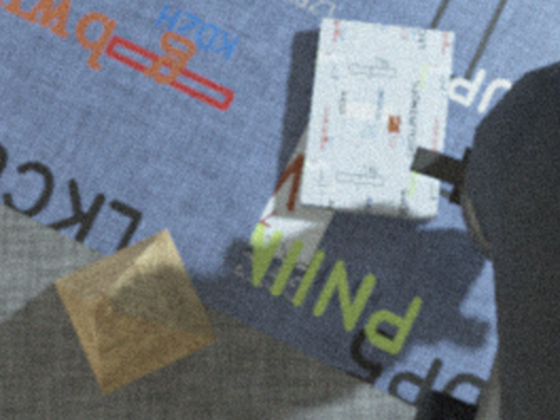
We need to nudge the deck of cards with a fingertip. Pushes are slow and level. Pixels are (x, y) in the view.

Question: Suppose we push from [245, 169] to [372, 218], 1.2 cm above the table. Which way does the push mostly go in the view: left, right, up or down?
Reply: right

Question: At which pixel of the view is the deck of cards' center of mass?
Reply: [377, 120]

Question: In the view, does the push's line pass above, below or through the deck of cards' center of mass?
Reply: Below it

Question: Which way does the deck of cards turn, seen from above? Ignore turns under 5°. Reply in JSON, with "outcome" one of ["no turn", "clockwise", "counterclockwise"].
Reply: {"outcome": "counterclockwise"}
